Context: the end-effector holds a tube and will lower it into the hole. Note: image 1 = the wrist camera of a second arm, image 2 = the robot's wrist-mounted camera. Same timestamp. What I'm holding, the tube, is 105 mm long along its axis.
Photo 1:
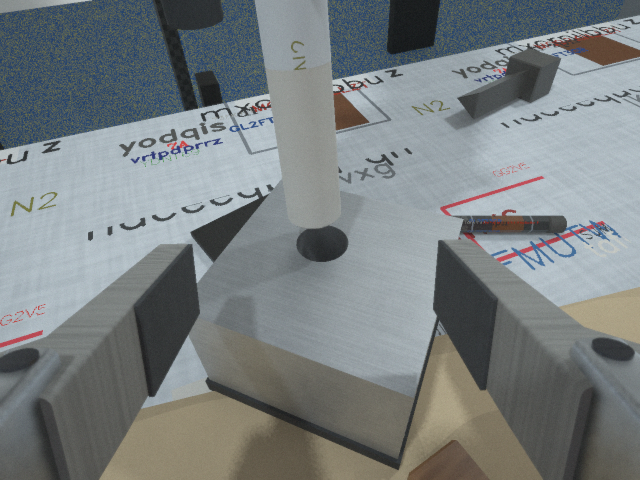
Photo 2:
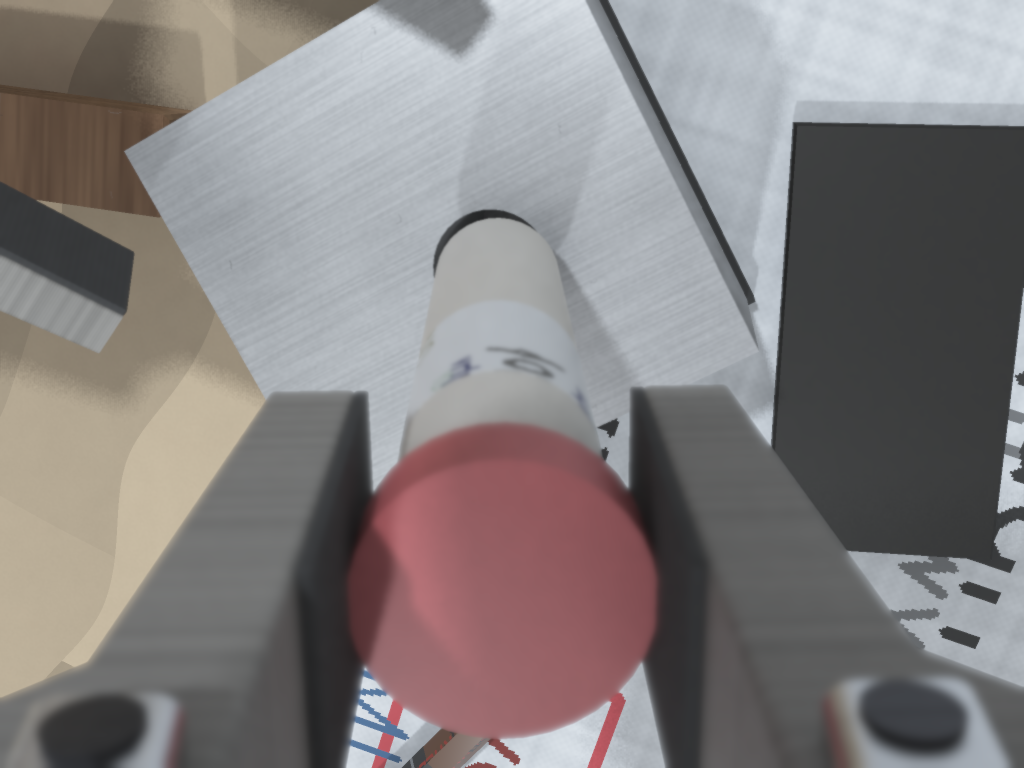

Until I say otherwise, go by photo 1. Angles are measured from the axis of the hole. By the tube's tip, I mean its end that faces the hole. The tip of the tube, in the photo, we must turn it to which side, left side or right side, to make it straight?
left

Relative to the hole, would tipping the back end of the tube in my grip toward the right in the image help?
Yes

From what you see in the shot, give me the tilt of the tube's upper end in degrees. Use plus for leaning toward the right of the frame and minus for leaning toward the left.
-2°

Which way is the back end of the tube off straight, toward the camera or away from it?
Away from the camera, by 10°.

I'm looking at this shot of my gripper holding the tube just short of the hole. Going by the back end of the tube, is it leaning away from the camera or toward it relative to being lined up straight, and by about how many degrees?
Away from the camera, 10°

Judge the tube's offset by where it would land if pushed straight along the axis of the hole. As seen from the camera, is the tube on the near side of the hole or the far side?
far

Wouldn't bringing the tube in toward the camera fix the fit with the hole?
Yes

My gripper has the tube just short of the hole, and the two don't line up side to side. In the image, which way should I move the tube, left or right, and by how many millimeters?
Right, 2.1 mm

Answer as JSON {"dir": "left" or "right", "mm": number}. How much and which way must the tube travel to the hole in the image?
{"dir": "right", "mm": 2.1}

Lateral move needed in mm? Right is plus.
2.1 mm
